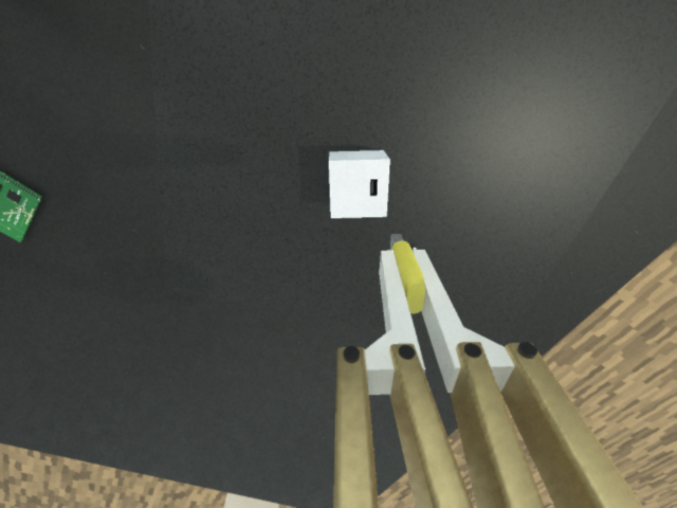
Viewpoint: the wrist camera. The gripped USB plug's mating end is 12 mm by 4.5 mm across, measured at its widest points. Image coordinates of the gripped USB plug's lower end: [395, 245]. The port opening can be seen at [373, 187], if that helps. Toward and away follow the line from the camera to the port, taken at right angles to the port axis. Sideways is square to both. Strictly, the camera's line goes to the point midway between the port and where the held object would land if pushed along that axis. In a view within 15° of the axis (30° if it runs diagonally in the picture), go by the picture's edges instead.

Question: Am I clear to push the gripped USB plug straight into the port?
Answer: Yes. It's lined up and straight, so guide it straight in.
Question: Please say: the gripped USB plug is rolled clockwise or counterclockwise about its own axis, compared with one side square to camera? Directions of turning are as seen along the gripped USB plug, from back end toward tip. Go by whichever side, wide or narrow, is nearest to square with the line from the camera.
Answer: clockwise
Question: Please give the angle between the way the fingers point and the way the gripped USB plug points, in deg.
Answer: 6
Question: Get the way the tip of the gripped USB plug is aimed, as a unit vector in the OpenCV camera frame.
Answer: [-0.02, -0.49, 0.87]
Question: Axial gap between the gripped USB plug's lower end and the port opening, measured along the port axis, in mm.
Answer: 90 mm
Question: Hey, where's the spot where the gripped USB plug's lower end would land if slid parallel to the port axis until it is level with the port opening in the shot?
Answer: [373, 187]
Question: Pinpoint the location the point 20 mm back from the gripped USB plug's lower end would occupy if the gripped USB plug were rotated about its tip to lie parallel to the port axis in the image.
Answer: [403, 267]
